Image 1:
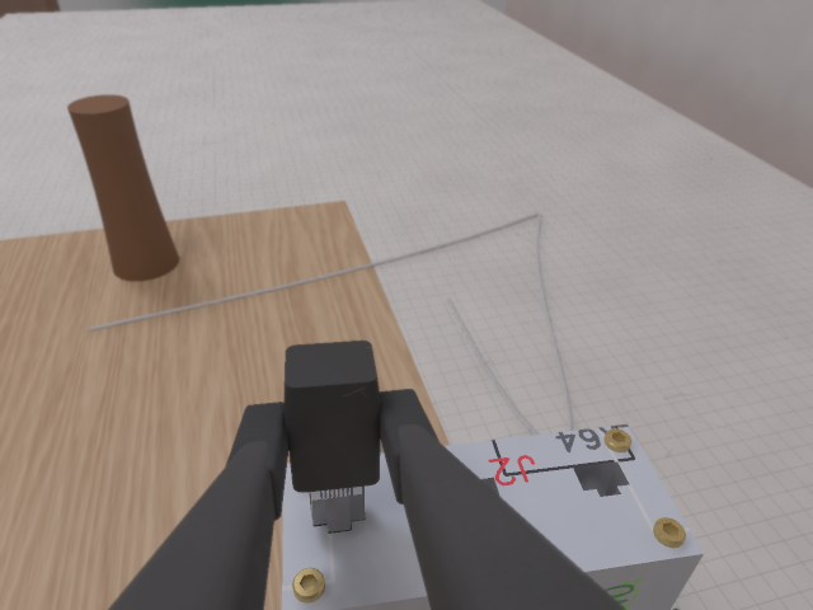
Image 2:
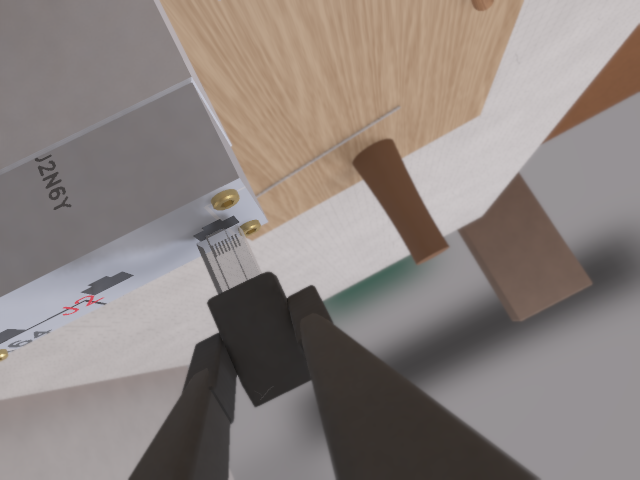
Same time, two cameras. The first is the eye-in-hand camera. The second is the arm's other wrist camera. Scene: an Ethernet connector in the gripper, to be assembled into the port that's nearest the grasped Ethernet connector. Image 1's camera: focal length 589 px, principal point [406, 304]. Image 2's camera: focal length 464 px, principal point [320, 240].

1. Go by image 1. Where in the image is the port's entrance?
[338, 510]

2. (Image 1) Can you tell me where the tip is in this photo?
[337, 510]

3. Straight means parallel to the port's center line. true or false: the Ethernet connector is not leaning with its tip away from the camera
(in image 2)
true

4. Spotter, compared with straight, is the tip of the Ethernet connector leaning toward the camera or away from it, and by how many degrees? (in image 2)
Toward the camera, 3°

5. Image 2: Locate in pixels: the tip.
[219, 235]

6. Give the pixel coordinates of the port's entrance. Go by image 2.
[216, 228]

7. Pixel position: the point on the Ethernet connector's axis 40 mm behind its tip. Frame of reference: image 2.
[282, 377]

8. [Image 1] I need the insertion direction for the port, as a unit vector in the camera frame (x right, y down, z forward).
[-0.02, 0.79, 0.61]

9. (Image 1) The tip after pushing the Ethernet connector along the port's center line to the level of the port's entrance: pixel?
[338, 517]

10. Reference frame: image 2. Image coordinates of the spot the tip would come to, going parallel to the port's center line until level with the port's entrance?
[215, 226]

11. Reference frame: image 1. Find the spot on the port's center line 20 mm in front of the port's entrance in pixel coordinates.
[333, 454]

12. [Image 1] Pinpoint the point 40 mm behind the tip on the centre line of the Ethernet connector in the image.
[330, 375]

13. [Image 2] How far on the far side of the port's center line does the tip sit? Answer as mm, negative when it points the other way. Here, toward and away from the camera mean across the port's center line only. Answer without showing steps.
-1.9

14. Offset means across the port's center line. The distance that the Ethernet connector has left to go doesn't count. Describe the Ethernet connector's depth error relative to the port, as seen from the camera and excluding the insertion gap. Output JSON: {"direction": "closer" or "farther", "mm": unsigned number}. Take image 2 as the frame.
{"direction": "closer", "mm": 1.9}

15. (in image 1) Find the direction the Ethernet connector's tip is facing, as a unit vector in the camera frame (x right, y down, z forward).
[-0.03, 0.83, 0.56]
